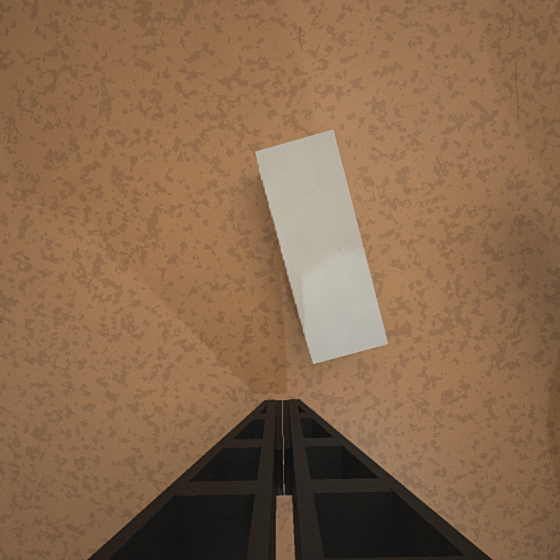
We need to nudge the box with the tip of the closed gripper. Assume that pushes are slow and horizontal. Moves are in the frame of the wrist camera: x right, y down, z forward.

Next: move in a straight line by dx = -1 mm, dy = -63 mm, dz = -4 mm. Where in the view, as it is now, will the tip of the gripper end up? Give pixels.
(279, 258)

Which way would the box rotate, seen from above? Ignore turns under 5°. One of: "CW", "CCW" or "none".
none

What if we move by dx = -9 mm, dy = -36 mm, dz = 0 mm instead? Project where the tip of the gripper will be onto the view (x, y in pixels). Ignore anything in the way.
(259, 327)

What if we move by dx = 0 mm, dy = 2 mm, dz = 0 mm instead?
(282, 423)

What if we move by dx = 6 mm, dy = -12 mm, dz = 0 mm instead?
(298, 386)
